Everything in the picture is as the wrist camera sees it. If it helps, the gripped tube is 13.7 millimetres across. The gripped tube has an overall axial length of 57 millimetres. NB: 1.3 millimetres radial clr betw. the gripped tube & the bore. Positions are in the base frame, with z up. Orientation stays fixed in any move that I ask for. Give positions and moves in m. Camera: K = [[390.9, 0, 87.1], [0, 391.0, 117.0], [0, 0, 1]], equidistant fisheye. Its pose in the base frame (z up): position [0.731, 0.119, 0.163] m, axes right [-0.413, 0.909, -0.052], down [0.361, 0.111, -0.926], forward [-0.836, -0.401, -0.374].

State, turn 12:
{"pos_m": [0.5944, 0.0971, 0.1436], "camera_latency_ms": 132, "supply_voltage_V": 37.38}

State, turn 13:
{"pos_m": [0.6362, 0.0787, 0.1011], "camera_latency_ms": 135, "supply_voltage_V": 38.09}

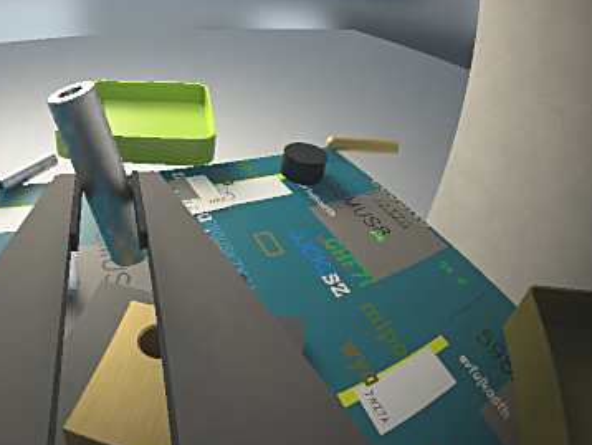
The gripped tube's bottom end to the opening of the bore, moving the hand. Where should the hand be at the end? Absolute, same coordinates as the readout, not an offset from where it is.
[0.6366, 0.0917, 0.0565]

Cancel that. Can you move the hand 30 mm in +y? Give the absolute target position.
[0.6362, 0.1087, 0.1011]

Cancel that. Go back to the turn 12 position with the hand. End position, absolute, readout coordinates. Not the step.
[0.5944, 0.0971, 0.1436]
